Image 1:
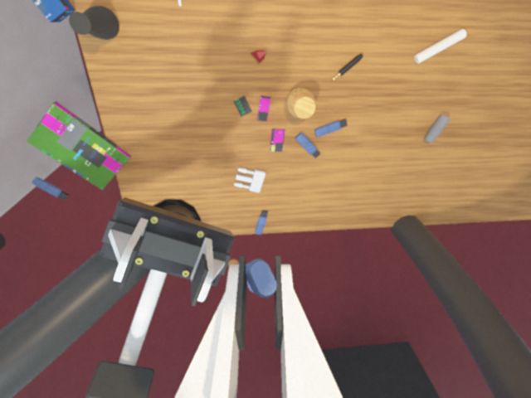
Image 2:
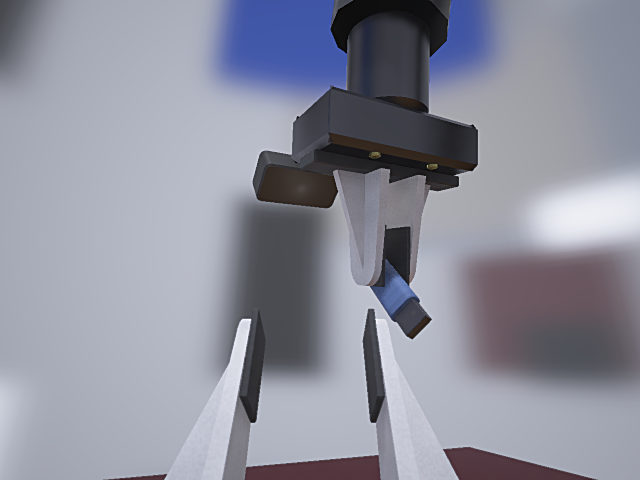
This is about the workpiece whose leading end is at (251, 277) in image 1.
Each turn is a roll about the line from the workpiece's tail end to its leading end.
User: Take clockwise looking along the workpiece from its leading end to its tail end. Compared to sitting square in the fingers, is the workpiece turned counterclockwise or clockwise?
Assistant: clockwise

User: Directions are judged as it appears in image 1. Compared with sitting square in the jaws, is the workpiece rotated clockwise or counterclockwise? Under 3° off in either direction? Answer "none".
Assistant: counterclockwise

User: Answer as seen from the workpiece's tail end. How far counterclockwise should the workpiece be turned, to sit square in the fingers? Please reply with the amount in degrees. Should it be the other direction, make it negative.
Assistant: -26

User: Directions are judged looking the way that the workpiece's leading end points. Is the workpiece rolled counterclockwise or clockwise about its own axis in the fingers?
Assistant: counterclockwise
